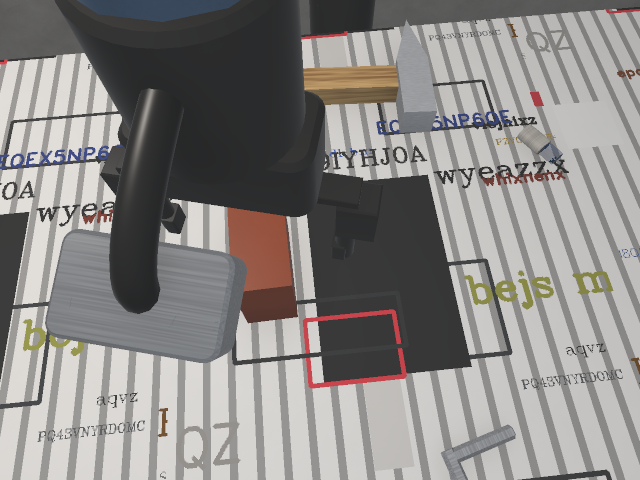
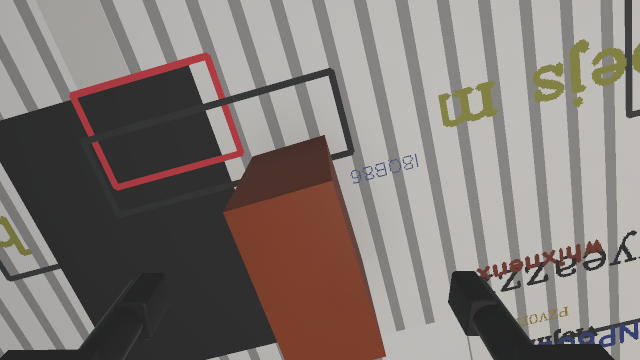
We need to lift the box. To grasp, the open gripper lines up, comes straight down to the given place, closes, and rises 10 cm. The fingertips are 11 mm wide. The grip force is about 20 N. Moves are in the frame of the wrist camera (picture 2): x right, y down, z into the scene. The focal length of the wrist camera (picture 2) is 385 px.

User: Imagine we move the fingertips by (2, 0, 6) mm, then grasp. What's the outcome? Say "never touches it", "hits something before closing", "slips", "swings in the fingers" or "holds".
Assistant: holds

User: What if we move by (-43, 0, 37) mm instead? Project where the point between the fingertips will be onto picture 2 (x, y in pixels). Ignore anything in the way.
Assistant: (217, 265)

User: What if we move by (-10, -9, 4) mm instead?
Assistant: (283, 260)

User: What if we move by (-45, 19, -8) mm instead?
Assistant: (174, 352)
